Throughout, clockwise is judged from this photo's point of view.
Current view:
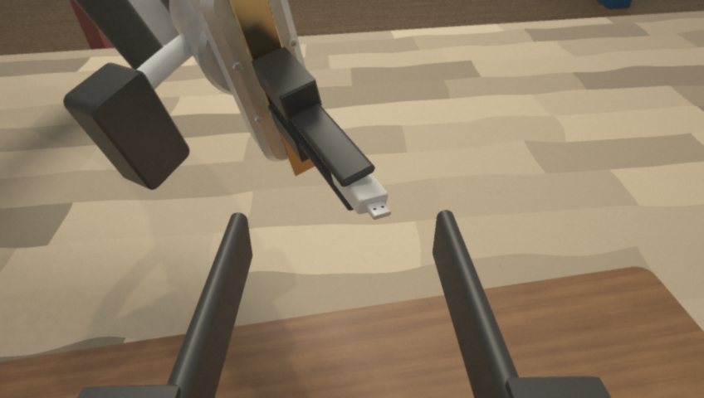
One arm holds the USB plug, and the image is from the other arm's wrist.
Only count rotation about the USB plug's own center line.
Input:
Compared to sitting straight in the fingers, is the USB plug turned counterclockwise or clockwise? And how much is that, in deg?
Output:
Clockwise, 20°

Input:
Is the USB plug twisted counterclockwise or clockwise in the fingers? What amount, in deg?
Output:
Clockwise, 20°
